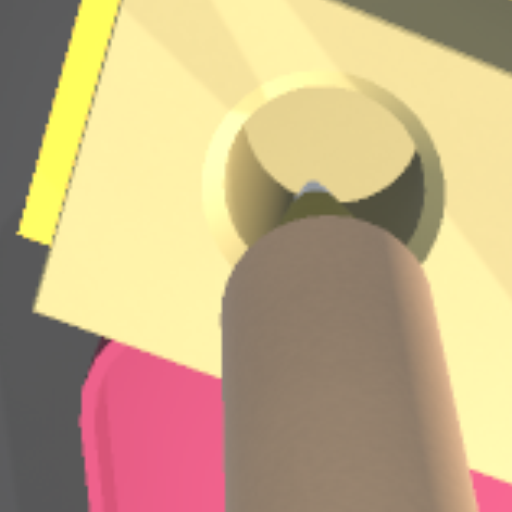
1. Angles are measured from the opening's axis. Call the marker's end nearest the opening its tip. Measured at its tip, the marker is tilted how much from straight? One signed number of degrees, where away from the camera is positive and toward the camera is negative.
-3.7°
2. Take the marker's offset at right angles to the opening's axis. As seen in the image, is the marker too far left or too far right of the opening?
Too far left
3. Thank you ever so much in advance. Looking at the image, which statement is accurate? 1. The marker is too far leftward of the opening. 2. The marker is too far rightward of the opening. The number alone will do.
1
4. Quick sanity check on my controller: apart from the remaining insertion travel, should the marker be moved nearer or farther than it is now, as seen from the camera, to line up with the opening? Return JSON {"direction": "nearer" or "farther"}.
{"direction": "farther"}
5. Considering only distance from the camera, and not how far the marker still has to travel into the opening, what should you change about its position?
Move it farther from the camera
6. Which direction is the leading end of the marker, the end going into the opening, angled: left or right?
left
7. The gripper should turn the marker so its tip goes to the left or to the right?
So the tip goes to the right.
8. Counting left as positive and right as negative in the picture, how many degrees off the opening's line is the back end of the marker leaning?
-5.9°
